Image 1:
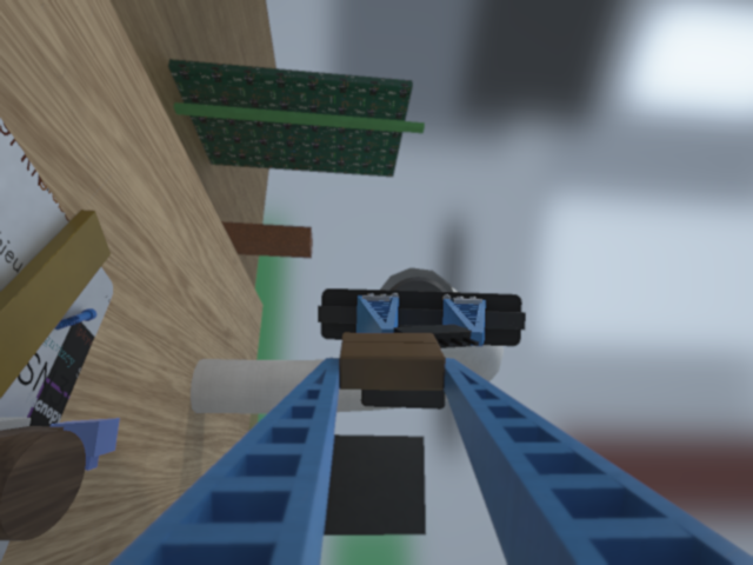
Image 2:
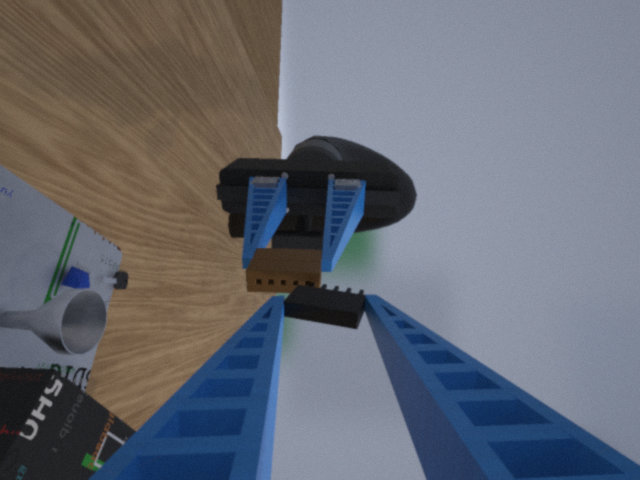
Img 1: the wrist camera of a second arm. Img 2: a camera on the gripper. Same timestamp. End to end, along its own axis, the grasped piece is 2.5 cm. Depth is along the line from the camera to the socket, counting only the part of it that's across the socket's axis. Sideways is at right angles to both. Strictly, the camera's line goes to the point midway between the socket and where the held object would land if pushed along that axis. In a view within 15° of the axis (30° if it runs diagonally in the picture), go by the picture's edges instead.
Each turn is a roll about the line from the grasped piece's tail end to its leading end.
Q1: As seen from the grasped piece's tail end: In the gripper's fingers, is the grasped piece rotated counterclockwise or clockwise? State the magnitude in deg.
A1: clockwise, 2°
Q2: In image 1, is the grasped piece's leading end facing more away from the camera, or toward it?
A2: toward
